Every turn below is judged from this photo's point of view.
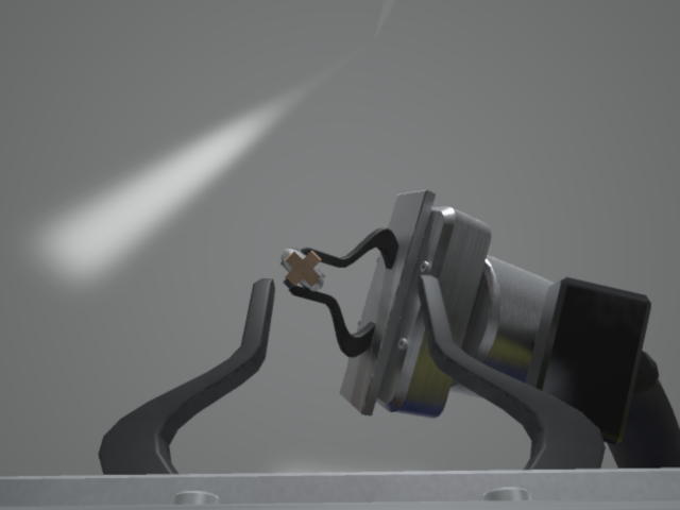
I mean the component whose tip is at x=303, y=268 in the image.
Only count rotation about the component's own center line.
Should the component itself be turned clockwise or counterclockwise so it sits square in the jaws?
Counterclockwise
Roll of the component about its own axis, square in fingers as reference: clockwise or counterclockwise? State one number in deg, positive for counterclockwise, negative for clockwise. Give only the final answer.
-28
